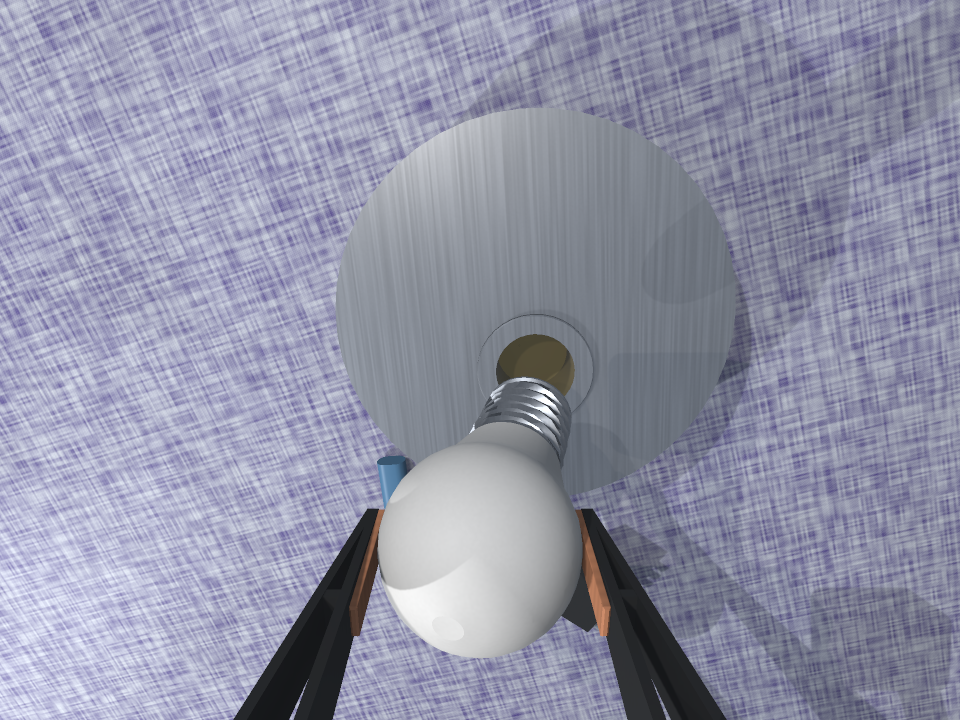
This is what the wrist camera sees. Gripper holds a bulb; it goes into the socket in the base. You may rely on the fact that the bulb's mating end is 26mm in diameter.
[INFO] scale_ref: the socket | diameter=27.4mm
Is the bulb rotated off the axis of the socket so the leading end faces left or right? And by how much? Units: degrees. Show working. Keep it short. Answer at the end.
Leading end at (529,413)
50 mm back along its center line: (484,532)
If it were straight, that would be at (539,506)
The difference has a component of 59.5 px left
At about 4.74 px/mm, that's 59.5 / 4.74 = 12.6 mm
Its back end leans asin(12.6 / 50) = 15° that way, so its leading end points right
Final answer: 15 degrees right
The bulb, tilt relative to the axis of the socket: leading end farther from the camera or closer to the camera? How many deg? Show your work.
Leading end at (529,413)
50 mm back along its center line: (484,532)
If it were straight, that would be at (539,506)
The difference has a component of 25.2 px farther from the camera
At about 4.16 px/mm, that's 25.2 / 4.16 = 6.1 mm
Its back end leans asin(6.1 / 50) = 7° that way, so its leading end points closer to the camera
Final answer: 7 degrees closer
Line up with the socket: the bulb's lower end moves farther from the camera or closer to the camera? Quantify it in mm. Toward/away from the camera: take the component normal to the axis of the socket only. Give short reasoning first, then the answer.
Leading end at (529,413), socket at (535,372)
Gap along the axis ≈ 32.5 mm
Pushed straight in, it lands at (525,377)
Its miss has a component of 4.1 px farther from the camera
Scale that way ≈ 2.72 px/mm
Offset = 4.1 / 2.72 = 1.5 mm
Final answer: 1.5 mm closer
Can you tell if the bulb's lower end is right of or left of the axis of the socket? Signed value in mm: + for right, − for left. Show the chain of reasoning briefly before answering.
Leading end at (529,413), socket at (535,372)
Gap along the axis ≈ 32.5 mm
Pushed straight in, it lands at (525,377)
Its miss has a component of 10.5 px left
Scale that way ≈ 2.88 px/mm
Offset = 10.5 / 2.88 = 3.6 mm
Final answer: -3.6
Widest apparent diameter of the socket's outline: 79 px
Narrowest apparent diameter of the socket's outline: 74 px
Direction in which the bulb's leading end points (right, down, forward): [0.27, -0.43, 0.86]
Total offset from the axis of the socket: 4.0 mm
